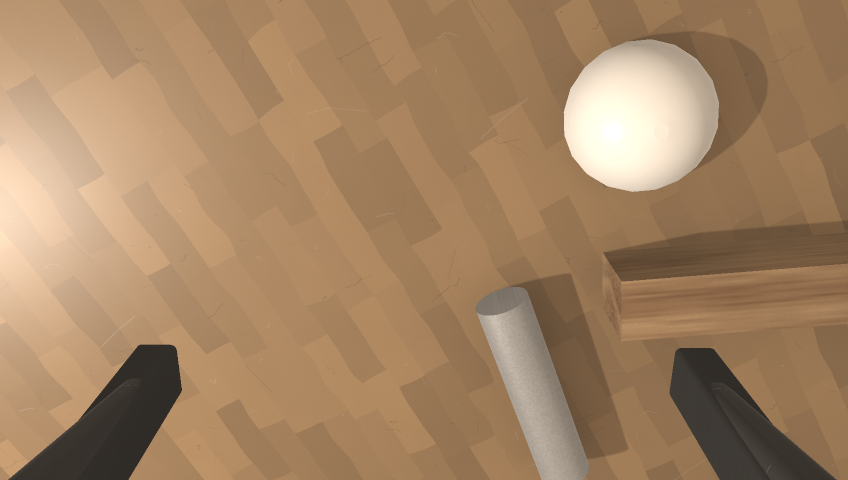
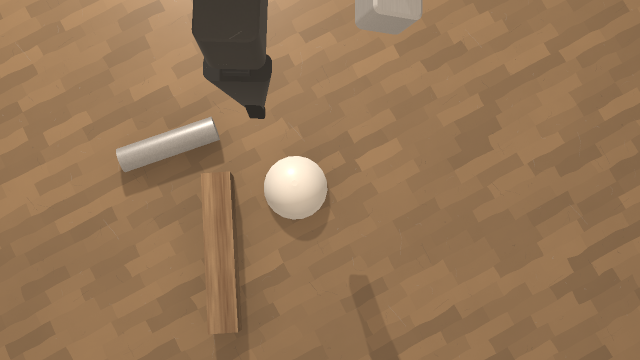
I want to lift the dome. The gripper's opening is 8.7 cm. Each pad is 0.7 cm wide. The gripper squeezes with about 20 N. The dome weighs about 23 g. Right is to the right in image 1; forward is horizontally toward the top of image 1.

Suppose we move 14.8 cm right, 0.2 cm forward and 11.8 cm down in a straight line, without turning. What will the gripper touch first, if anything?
Nothing
